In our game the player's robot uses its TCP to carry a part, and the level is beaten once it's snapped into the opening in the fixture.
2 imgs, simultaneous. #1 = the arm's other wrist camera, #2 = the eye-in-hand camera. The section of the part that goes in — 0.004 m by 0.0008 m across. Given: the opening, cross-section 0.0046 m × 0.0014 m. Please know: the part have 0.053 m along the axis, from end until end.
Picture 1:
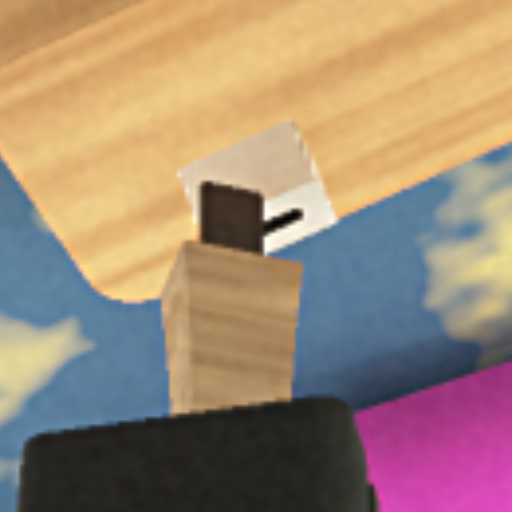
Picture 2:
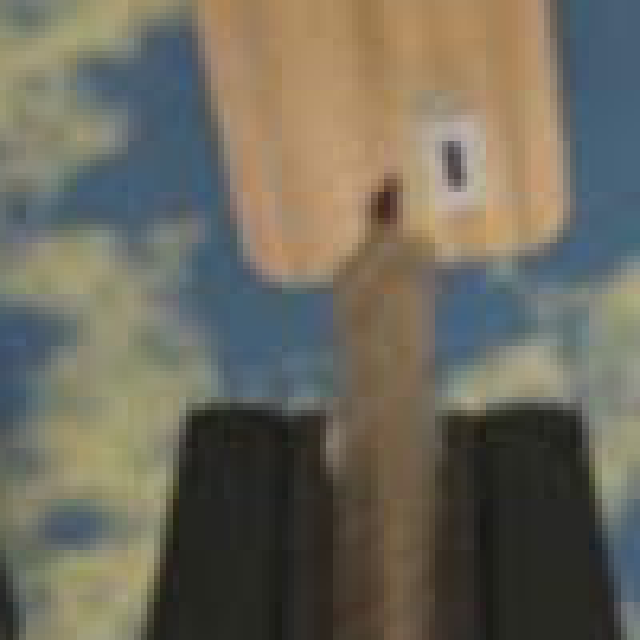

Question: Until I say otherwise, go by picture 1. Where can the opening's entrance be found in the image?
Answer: (269, 226)
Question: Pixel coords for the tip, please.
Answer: (231, 190)
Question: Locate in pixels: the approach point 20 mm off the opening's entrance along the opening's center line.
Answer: (365, 486)
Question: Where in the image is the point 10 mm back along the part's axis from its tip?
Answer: (231, 320)
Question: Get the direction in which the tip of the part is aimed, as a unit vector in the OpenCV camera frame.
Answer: [0.00, -0.75, 0.67]
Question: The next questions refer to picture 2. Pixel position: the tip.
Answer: (384, 188)
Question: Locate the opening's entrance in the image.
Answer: (454, 164)
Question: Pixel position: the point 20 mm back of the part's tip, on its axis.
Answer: (384, 405)
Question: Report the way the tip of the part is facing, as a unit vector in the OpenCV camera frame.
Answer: [0.00, -0.75, 0.67]
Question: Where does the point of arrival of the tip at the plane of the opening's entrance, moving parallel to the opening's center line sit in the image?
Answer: (383, 184)
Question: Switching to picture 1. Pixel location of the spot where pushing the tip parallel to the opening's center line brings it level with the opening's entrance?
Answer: (228, 182)
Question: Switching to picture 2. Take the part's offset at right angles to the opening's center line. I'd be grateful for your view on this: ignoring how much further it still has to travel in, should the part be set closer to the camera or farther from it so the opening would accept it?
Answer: closer
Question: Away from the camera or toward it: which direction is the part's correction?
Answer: Toward the camera.
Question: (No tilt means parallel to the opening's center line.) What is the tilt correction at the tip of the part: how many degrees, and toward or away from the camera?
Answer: 14.2° away from the camera
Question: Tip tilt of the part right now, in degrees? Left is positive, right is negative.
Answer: -5.9°
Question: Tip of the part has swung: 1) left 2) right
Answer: 2
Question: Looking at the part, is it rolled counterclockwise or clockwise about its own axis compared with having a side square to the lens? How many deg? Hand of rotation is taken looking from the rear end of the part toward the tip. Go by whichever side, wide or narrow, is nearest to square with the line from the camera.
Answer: Unclear from this view: somewhere between 48.0° clockwise and 14.0° clockwise. I'd look again from closer, or from another side.
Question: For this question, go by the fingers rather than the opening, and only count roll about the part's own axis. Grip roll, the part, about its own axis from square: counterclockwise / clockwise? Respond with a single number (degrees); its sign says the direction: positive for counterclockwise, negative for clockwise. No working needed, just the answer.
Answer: -30.0
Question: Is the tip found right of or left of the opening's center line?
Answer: left
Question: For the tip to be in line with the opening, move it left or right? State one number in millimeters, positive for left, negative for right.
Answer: -5.5
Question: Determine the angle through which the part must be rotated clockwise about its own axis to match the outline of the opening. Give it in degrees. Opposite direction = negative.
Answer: -37.0
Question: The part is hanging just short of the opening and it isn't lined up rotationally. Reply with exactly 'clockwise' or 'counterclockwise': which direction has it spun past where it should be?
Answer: clockwise
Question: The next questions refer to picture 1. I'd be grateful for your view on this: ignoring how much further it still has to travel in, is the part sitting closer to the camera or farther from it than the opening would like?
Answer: closer
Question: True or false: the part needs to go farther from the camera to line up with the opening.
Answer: True
